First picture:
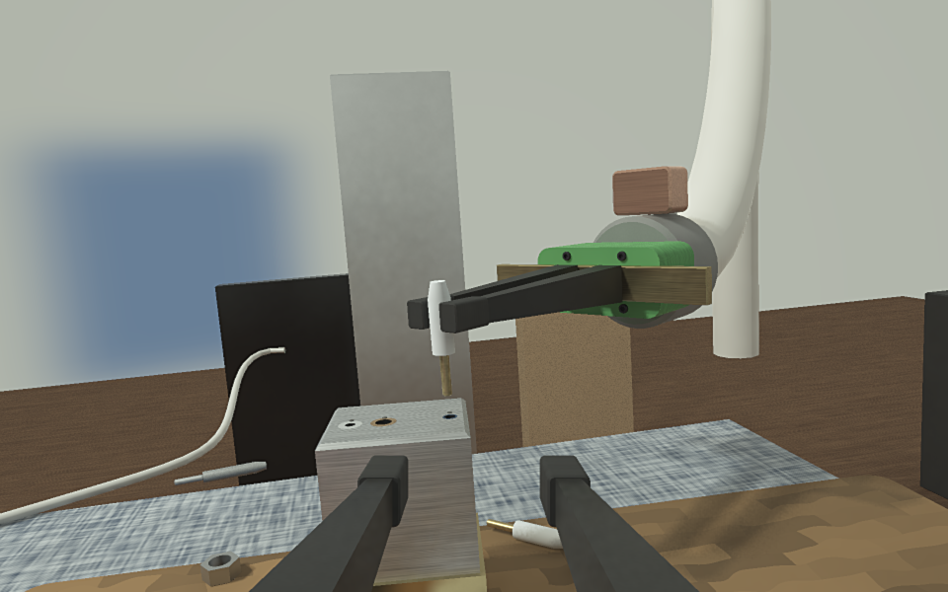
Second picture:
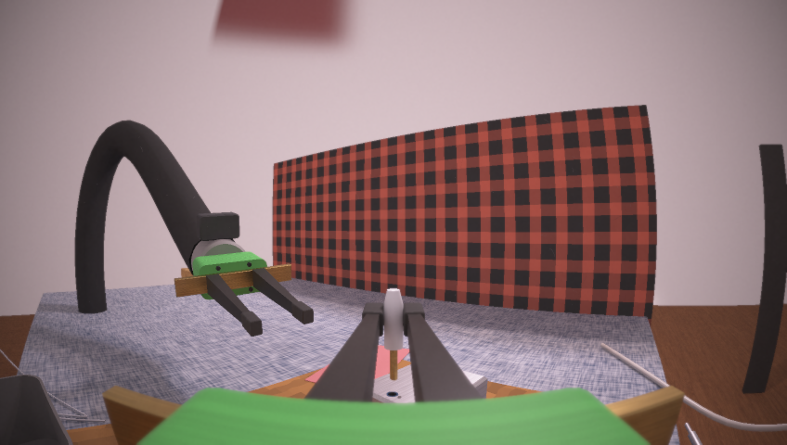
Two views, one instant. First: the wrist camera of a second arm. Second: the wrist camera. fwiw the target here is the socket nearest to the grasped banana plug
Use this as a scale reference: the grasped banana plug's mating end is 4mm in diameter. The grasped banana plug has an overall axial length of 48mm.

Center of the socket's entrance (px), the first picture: (449, 416)
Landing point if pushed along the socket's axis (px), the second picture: (393, 394)
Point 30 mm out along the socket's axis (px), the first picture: (444, 345)
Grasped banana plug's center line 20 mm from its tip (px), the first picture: (443, 348)
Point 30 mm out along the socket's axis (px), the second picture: (392, 341)
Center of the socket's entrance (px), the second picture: (392, 394)
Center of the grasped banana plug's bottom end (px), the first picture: (447, 395)
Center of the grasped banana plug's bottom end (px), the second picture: (393, 379)
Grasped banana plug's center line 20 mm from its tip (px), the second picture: (393, 343)

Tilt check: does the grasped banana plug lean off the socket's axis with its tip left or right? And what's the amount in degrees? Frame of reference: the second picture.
0°

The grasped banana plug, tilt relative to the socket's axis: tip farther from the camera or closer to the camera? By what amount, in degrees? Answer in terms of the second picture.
1° closer
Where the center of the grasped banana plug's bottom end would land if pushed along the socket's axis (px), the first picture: (449, 416)
